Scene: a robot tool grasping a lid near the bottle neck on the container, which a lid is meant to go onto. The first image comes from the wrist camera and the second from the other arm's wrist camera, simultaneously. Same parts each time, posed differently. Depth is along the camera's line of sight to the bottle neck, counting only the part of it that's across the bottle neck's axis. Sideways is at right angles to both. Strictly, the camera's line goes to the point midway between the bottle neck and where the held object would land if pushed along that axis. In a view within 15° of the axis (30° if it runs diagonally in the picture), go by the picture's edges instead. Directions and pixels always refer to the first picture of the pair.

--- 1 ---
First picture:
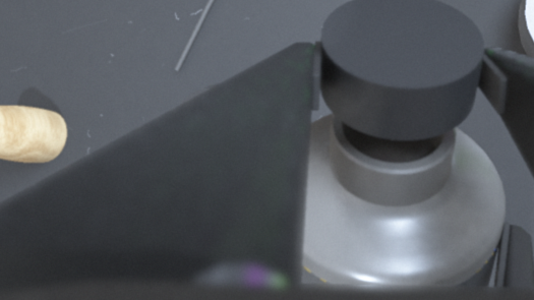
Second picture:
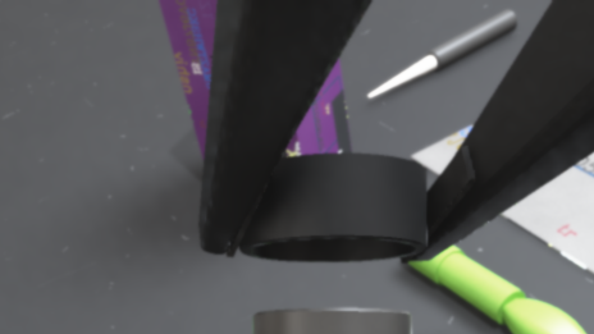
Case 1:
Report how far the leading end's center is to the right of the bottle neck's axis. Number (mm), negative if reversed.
0.0

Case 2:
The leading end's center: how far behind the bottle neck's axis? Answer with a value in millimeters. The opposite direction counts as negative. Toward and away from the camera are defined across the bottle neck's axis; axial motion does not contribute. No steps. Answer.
0.0
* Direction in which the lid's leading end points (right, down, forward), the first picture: [-0.03, 0.83, 0.55]

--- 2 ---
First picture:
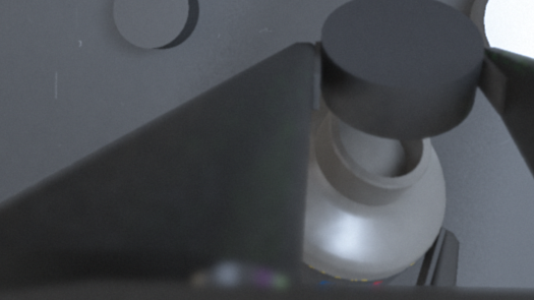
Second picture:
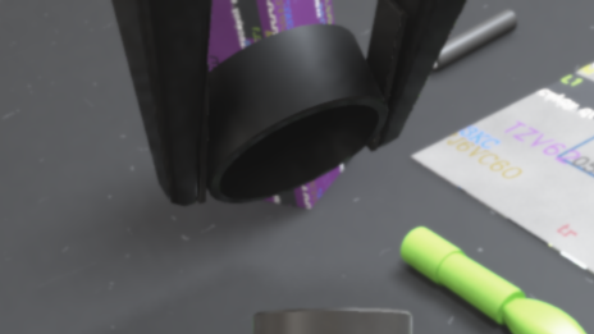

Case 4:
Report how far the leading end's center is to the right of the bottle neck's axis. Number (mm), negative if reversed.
-3.7

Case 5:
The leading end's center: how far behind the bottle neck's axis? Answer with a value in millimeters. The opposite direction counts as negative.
-7.8
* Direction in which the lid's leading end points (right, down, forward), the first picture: [-0.03, 0.83, 0.55]

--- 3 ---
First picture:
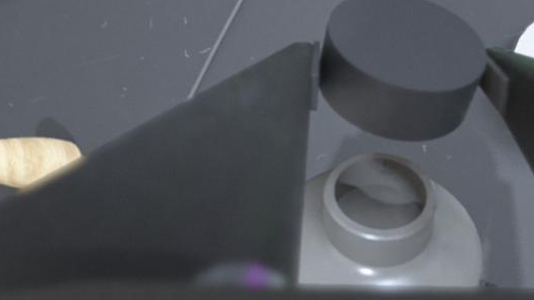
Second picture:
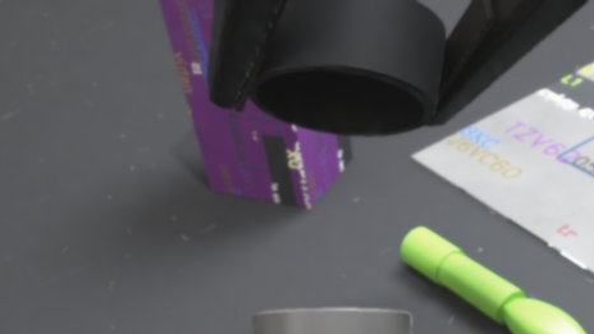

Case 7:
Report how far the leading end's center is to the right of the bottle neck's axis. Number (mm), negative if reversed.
+0.4

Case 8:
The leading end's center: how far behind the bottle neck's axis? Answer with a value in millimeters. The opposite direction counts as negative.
-2.8
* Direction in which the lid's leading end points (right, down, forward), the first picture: [-0.19, 0.81, 0.55]

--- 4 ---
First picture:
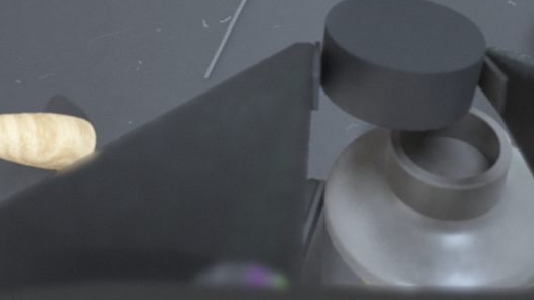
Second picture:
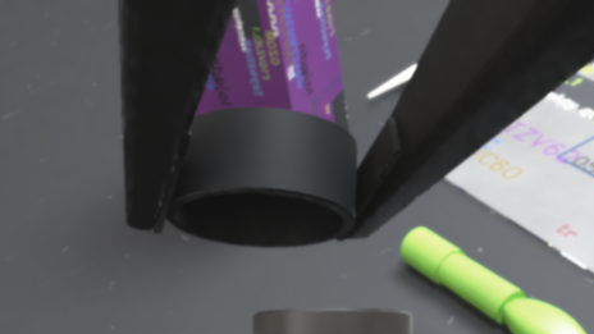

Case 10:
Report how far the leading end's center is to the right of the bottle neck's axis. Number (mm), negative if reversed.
-11.8
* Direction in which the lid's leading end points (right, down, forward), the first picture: [-0.12, 0.88, 0.45]
